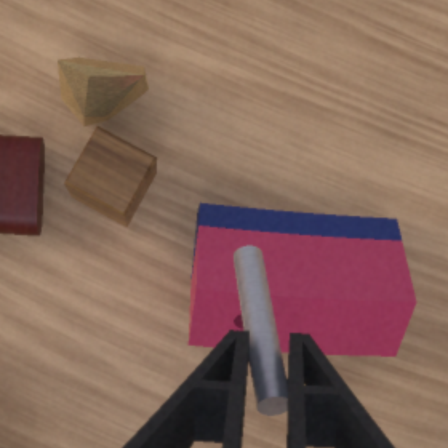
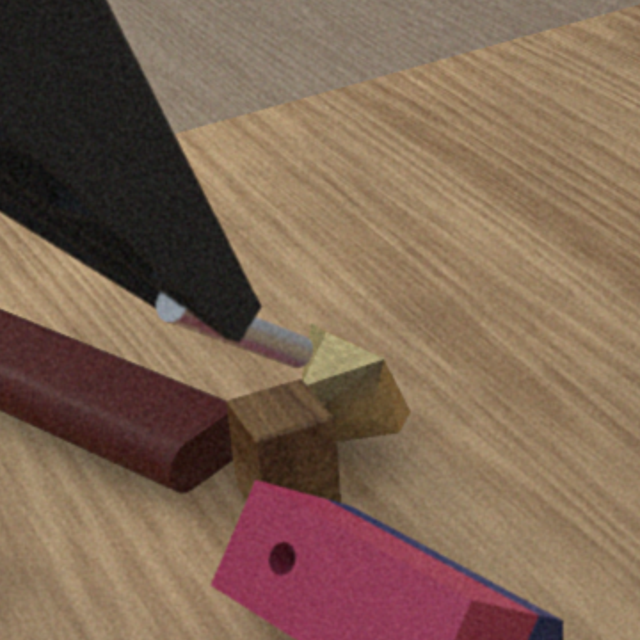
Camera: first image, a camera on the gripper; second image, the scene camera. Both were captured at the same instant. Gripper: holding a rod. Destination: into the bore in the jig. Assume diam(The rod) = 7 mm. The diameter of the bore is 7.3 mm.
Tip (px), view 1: (248, 256)
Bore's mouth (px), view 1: (246, 321)
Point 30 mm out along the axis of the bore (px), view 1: (249, 405)
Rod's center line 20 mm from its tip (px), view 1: (258, 317)
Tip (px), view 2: (298, 351)
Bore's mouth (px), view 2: (282, 558)
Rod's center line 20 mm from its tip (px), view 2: (245, 331)
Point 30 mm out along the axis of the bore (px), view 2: (191, 538)
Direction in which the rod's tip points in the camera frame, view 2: [0.58, 0.17, 0.80]
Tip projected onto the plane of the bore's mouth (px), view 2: (343, 368)
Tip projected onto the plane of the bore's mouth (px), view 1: (246, 213)

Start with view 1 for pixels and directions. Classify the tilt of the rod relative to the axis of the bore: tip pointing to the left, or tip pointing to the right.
Left

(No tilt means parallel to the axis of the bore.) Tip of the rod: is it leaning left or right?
Left.

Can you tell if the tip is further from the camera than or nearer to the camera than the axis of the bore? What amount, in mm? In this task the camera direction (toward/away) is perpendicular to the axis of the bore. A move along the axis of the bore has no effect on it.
42.6 mm nearer

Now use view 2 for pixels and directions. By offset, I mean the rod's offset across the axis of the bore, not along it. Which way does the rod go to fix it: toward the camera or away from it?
Away from the camera, 1.2 mm.

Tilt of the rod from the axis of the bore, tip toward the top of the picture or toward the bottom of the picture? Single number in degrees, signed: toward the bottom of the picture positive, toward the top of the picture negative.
0
